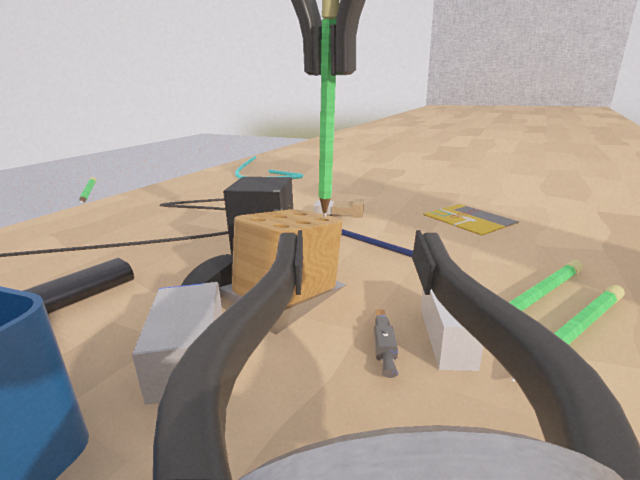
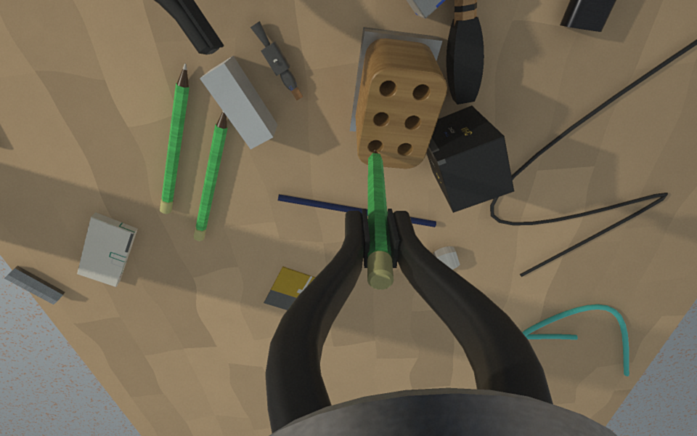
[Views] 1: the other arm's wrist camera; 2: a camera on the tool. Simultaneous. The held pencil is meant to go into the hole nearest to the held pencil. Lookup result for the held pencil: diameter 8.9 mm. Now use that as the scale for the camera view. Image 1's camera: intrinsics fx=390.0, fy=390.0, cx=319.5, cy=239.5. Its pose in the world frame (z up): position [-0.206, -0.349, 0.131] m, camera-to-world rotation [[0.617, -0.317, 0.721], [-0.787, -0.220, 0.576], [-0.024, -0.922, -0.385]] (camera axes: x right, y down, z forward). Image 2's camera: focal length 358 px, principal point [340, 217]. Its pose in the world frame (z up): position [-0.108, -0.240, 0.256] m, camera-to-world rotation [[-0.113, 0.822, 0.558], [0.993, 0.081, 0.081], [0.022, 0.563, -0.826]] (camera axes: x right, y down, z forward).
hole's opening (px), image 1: [322, 219]
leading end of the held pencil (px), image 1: [324, 217]
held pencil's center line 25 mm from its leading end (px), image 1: [325, 180]
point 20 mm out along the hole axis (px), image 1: [325, 187]
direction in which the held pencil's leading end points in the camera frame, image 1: [-0.02, 0.88, 0.47]
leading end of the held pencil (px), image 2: [375, 150]
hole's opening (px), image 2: [375, 146]
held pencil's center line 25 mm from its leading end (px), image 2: [375, 166]
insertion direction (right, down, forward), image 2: [0.00, -0.71, 0.71]
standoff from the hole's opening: 0.8 mm
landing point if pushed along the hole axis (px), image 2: [374, 150]
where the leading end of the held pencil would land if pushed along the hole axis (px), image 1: [324, 218]
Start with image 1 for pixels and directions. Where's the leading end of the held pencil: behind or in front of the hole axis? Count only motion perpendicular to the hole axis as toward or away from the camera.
behind
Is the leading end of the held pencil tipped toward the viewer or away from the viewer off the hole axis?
away
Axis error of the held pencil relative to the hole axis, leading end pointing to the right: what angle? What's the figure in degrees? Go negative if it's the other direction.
4
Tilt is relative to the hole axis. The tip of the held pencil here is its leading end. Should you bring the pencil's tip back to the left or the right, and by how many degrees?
The left, 4°
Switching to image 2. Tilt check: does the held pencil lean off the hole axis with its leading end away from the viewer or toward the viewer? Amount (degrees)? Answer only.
14° away
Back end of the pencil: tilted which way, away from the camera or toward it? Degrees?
Toward the camera, 14°
